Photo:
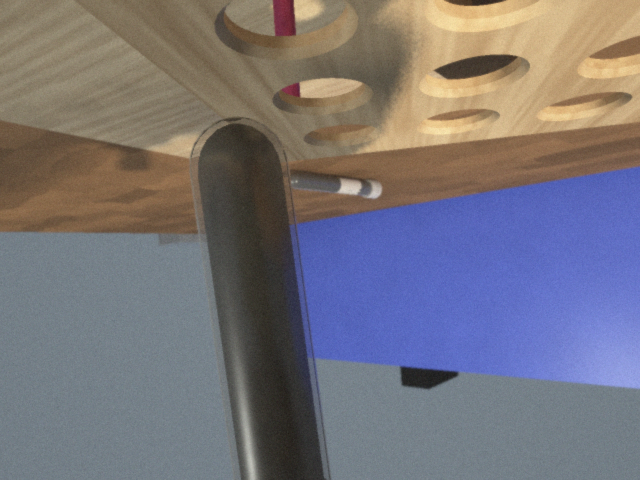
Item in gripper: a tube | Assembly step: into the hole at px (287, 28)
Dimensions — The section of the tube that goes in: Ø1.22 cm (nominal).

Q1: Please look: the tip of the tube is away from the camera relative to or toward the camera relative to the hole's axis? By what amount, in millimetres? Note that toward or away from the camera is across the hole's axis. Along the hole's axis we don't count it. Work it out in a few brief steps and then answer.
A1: Tip at (232, 118), hole at (287, 28)
Gap along the axis ≈ 7.6 mm
Pushed straight in, it lands at (229, 59)
Its miss has a component of 29.6 px away from the camera
Scale that way ≈ 4.02 px/mm
Offset = 29.6 / 4.02 = 7.4 mm
Answer: Away, 7.4 mm
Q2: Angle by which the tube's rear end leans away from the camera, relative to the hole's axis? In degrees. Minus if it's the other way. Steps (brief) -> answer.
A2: If it were straight, the tube would be seen about 72° from end-on
It's seen about 77° from end-on
Its rear end leans 77 - 72 = 5° away from the camera, so its tip points toward the camera
Answer: 5
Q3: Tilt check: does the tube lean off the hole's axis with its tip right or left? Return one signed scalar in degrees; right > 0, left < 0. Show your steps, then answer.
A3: Tip at (232, 118)
30 mm back along its center line: (266, 356)
If it were straight, that would be at (247, 363)
The difference has a component of 17.9 px right
At about 8.21 px/mm, that's 17.9 / 8.21 = 2.2 mm
Its rear end leans asin(2.2 / 30) = 4° that way, so its tip points left
Answer: -4
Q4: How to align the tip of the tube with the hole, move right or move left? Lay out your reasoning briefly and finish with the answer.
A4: Tip at (232, 118), hole at (287, 28)
Gap along the axis ≈ 7.6 mm
Pushed straight in, it lands at (229, 59)
Its miss has a component of 59.5 px left
Scale that way ≈ 8.52 px/mm
Offset = 59.5 / 8.52 = 7.0 mm
Answer: Right
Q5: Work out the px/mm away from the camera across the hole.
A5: 4.6
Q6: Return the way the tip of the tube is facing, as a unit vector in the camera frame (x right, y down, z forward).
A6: [-0.13, -0.99, -0.04]
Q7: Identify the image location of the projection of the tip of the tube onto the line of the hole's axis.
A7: (291, 95)
